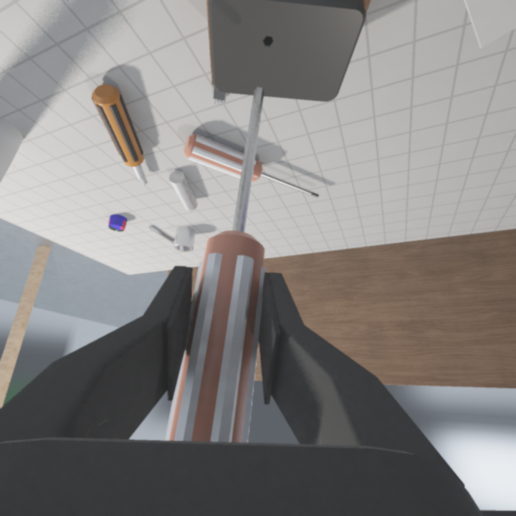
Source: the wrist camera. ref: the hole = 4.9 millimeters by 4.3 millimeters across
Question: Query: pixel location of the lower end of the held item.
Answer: (259, 90)
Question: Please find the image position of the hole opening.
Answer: (268, 41)
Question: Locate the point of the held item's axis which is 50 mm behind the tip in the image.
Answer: (245, 184)
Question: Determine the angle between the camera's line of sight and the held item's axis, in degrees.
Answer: 39.8 deg
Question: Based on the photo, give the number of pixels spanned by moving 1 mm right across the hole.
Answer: 2.2
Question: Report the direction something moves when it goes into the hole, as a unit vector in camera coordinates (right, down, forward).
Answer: [0.04, -0.92, 0.38]
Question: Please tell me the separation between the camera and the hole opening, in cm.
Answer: 17.9 cm
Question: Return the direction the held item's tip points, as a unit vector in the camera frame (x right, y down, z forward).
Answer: [0.11, -0.92, 0.39]
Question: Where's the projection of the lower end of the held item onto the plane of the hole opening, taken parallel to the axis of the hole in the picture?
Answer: (261, 47)
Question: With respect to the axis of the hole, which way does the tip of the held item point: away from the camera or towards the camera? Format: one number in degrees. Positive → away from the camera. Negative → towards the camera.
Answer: +0.6
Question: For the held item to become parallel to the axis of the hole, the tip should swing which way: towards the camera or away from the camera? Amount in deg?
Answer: towards, 0.6 deg
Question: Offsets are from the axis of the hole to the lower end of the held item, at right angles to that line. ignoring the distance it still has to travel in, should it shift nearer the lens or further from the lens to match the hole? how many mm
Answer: nearer the lens, 3.0 mm
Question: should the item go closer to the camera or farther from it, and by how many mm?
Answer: closer to the camera, 3.0 mm
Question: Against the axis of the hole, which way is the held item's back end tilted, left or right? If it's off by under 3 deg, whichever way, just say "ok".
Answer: left
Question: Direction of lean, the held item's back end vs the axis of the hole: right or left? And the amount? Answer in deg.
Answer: left, 4.2 deg
